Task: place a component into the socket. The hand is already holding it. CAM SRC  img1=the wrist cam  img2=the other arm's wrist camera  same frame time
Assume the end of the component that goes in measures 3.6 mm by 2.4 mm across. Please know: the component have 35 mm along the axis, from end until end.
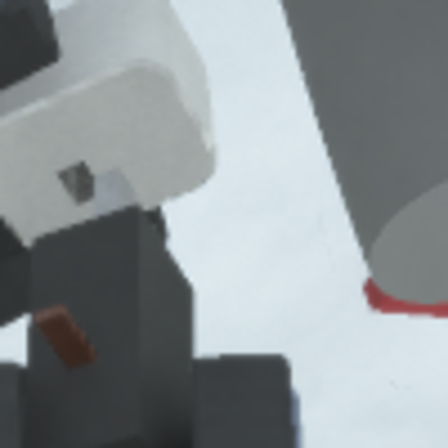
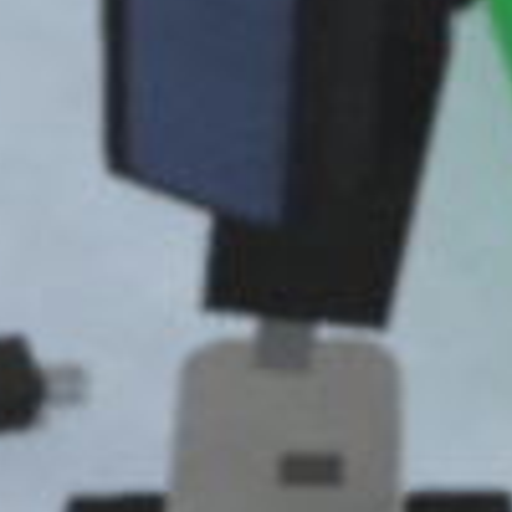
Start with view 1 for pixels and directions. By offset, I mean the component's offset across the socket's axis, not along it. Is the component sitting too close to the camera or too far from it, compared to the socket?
Too close
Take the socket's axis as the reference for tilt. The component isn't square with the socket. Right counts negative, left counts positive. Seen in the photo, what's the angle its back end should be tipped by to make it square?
-2°
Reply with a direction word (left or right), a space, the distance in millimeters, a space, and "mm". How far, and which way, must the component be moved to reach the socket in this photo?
left 3 mm
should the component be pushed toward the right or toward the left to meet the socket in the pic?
toward the left
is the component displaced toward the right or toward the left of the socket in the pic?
toward the right
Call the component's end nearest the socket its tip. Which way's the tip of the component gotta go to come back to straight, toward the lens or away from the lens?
Away
